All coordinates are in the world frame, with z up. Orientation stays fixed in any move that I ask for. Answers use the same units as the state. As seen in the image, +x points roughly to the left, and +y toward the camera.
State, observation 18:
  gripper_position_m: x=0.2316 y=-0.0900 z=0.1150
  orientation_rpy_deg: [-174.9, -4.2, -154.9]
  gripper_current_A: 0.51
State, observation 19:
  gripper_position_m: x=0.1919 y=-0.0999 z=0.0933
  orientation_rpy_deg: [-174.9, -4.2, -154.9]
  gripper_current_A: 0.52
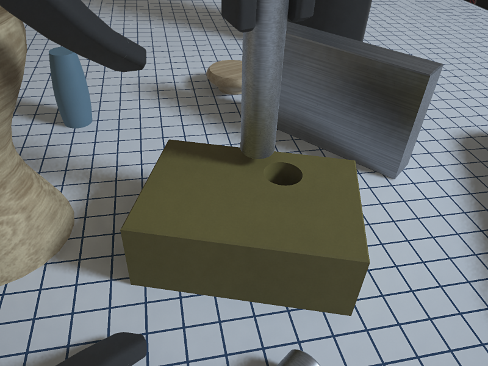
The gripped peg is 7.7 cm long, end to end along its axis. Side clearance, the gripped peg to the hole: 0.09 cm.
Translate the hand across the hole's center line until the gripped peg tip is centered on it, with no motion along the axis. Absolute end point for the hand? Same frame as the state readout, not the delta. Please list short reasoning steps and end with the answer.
Now at x=0.1919 y=-0.0999 z=0.0933
Move by x=-0.0108 y=0.0100 z=0.0000
x: 0.1919 - 0.0108 = 0.1811
y: -0.0999 + 0.0100 = -0.0899
z: 0.0933 + 0.0000 = 0.0933
=> x=0.1811 y=-0.0899 z=0.0933

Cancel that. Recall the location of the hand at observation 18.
x=0.2316 y=-0.0900 z=0.1150
